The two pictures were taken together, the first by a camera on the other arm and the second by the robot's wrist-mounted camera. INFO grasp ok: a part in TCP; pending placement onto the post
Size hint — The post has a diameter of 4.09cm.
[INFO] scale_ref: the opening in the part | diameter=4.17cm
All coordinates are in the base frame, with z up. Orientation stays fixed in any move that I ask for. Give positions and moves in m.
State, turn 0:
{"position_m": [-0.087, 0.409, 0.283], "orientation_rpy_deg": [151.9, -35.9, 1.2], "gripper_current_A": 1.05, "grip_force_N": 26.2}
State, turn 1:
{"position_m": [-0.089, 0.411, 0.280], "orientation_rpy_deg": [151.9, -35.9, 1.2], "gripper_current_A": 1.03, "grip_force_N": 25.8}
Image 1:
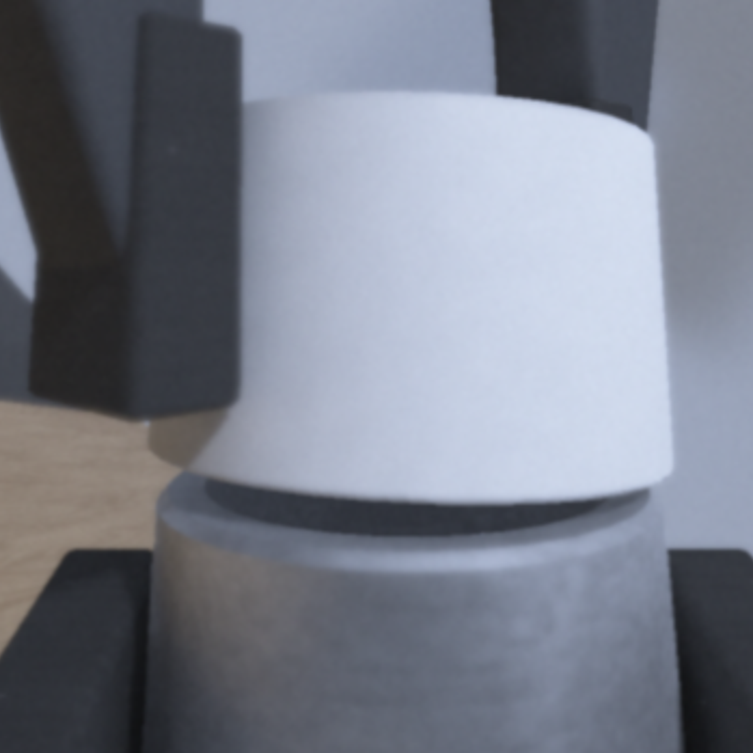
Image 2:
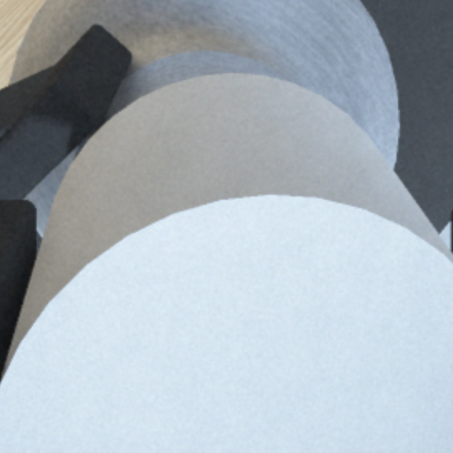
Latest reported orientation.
[151.9, -35.9, 1.2]
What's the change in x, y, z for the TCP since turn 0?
[-0.002, 0.002, -0.003]
